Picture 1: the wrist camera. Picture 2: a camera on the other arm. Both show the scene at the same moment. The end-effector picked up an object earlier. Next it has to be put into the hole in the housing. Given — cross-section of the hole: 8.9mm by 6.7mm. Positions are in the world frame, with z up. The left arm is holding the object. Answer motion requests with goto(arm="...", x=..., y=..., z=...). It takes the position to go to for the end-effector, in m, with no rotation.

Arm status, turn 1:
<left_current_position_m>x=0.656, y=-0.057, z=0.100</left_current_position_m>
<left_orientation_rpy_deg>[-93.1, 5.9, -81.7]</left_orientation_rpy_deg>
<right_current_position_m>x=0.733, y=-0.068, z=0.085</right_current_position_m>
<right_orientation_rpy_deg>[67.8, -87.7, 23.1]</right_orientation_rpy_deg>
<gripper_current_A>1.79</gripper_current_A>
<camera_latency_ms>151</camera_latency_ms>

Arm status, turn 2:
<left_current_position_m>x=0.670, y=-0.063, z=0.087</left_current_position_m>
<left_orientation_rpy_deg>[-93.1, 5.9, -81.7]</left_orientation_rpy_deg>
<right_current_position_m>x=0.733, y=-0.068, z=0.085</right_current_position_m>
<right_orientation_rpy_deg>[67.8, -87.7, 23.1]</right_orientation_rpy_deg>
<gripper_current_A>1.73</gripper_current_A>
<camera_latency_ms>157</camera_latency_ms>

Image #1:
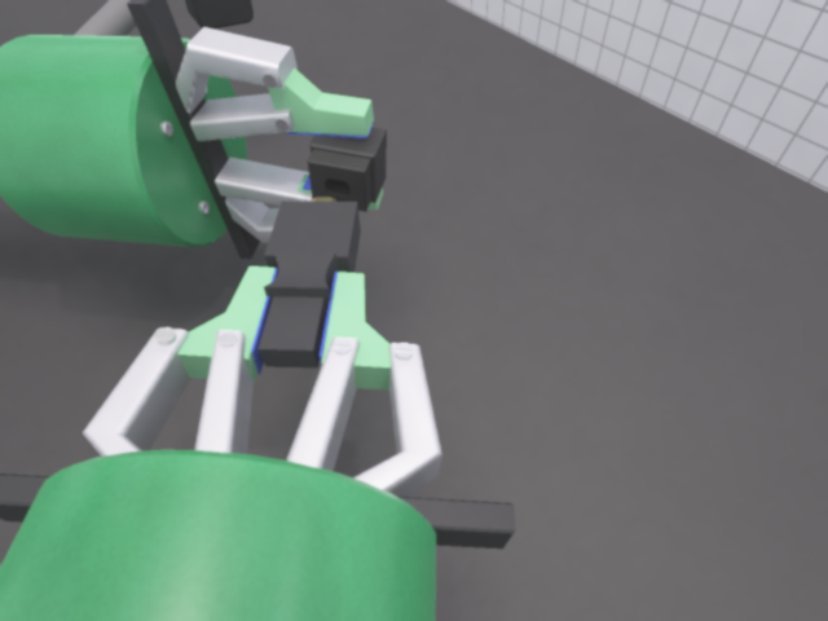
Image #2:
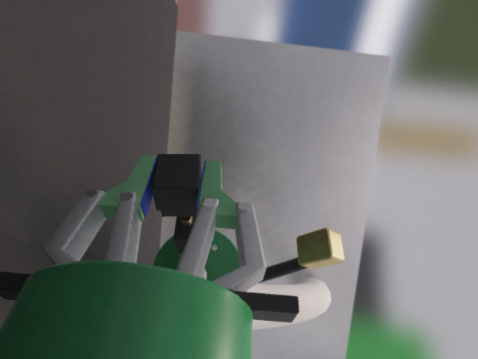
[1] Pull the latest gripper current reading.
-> 1.73 A

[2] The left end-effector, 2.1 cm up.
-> goto(arm="left", x=0.670, y=-0.063, z=0.108)
